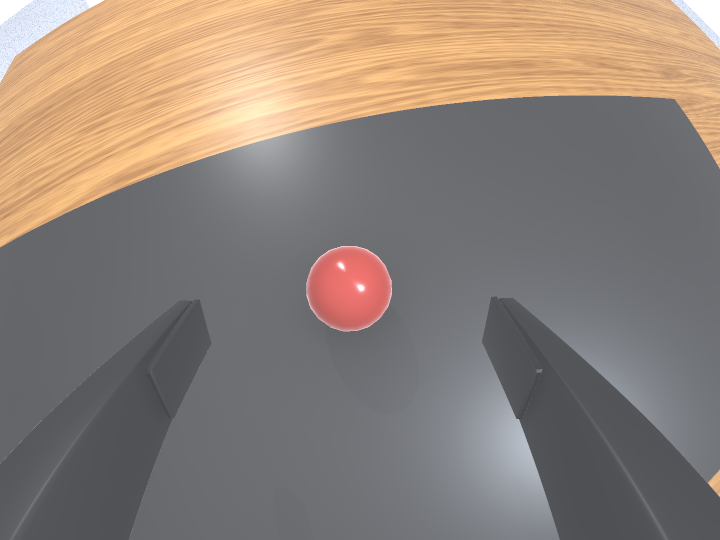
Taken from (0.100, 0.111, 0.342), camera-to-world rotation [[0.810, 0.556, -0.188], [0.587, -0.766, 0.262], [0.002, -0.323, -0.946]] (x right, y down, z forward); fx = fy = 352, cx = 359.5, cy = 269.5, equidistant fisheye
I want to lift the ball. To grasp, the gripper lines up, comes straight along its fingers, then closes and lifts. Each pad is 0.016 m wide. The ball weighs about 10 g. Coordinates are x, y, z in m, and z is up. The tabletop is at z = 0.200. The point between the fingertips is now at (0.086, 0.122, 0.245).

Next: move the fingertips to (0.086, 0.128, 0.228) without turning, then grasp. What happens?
The fingers miss it, and close on air.

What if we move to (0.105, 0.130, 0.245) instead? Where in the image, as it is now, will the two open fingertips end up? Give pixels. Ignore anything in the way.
(268, 343) and (545, 334)
